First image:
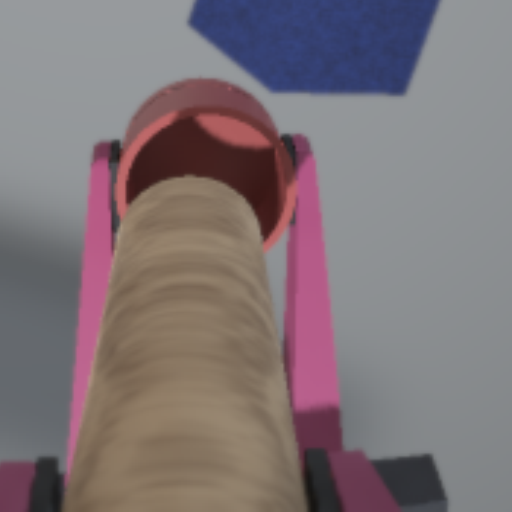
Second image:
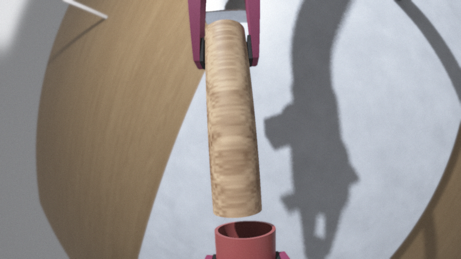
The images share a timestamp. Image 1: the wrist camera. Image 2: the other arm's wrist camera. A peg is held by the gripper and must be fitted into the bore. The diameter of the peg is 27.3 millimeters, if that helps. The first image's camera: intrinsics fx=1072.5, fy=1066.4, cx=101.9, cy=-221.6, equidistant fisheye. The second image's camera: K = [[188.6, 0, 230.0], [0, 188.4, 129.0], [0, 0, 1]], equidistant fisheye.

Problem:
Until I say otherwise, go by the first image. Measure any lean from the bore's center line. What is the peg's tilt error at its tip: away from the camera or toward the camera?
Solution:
The tip is off by 2.9° toward the camera.
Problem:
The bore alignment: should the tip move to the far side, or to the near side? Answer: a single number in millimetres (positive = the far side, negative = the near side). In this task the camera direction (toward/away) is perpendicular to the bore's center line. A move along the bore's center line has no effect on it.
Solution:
-6
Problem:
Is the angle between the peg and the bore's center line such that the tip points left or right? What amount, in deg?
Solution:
1.6° right
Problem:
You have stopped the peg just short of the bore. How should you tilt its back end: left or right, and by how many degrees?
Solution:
Right, 1.6°
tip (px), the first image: (189, 242)
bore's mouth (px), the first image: (206, 192)
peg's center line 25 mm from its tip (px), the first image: (188, 294)
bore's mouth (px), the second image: (245, 228)
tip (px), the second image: (237, 210)
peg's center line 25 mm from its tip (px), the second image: (234, 167)
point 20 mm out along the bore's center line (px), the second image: (243, 197)
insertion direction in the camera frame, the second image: [0.04, 0.98, -0.21]
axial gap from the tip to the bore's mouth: 13 mm
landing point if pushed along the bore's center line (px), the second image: (238, 232)
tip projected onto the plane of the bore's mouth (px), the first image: (187, 222)
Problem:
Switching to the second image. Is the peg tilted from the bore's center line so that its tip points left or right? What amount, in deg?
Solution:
1.4° right
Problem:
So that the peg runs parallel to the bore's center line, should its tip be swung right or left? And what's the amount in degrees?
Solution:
1.4° left
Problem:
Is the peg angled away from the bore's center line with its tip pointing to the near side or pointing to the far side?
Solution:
far side
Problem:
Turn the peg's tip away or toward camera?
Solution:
toward
